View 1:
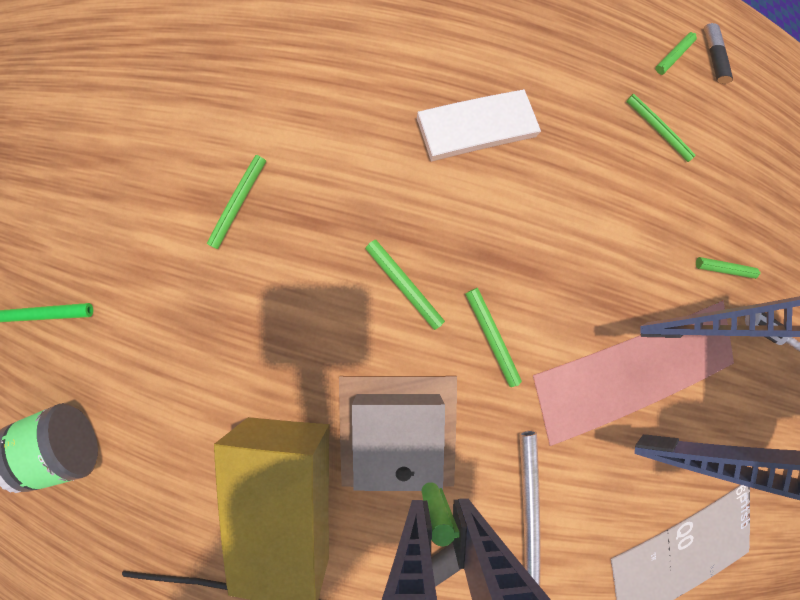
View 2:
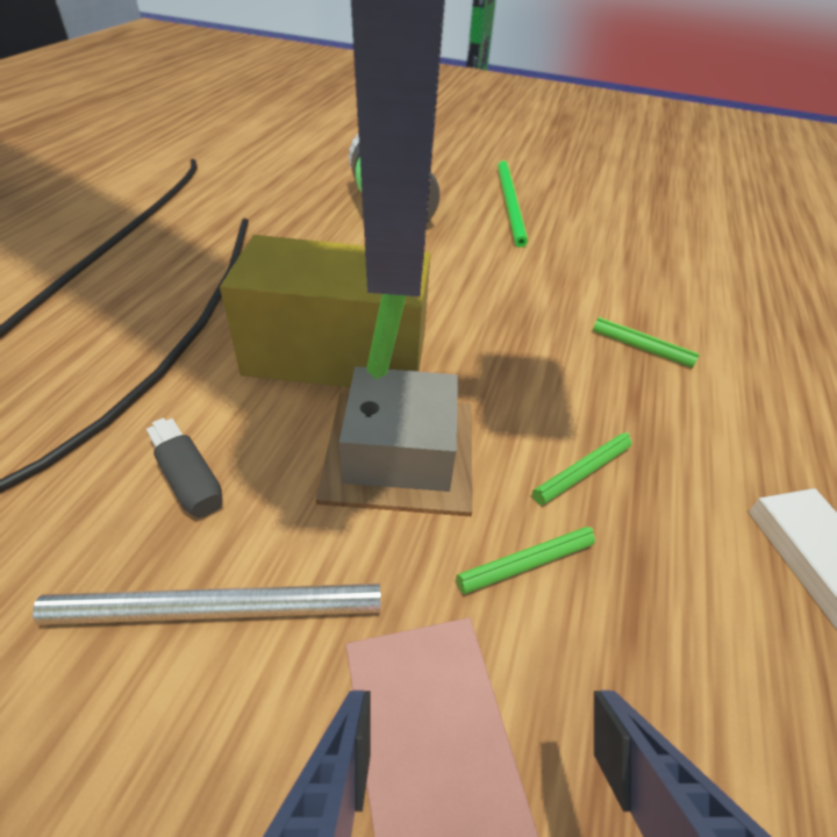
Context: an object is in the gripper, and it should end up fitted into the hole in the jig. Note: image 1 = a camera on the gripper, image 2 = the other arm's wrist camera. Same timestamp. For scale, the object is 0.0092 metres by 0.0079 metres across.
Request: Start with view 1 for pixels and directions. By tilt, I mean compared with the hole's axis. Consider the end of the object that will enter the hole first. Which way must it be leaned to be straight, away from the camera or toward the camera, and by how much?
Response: Toward the camera, 10°
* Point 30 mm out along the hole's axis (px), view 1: [404, 498]
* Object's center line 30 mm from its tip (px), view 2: [392, 303]
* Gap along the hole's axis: 31.4 mm
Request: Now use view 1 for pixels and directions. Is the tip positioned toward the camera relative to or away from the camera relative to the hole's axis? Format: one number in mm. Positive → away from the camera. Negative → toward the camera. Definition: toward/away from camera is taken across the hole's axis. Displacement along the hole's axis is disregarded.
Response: -3.1
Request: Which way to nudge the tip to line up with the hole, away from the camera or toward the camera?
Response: Away
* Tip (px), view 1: [430, 490]
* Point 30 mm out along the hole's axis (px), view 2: [368, 353]
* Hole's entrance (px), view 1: [403, 474]
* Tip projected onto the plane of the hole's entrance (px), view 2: [377, 427]
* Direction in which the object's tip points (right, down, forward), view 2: [-0.22, 0.68, 0.70]
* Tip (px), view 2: [377, 370]
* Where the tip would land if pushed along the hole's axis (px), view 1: [425, 465]
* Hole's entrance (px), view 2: [369, 408]
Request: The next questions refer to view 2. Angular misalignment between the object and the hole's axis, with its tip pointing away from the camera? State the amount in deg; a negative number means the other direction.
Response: +1
